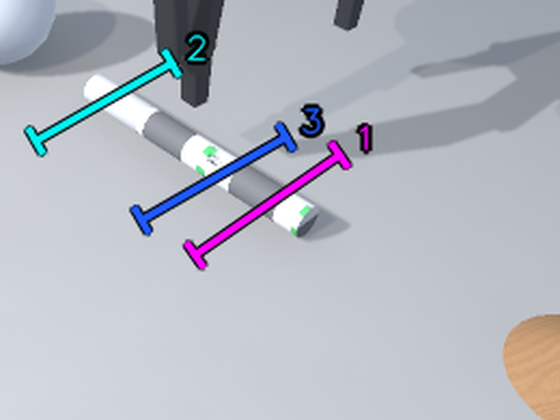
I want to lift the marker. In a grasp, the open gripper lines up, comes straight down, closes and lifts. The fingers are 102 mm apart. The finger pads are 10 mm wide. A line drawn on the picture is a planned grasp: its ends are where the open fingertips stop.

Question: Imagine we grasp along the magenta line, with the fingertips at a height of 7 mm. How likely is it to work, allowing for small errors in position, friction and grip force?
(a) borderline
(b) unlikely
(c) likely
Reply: c
